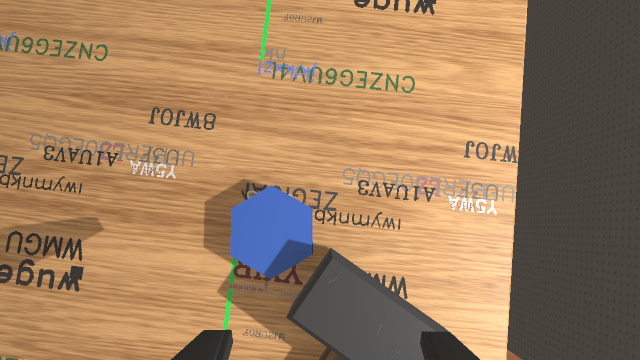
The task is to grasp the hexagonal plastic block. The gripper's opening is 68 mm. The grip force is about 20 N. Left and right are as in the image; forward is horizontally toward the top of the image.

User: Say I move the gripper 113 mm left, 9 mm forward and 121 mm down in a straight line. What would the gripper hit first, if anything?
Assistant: Nothing
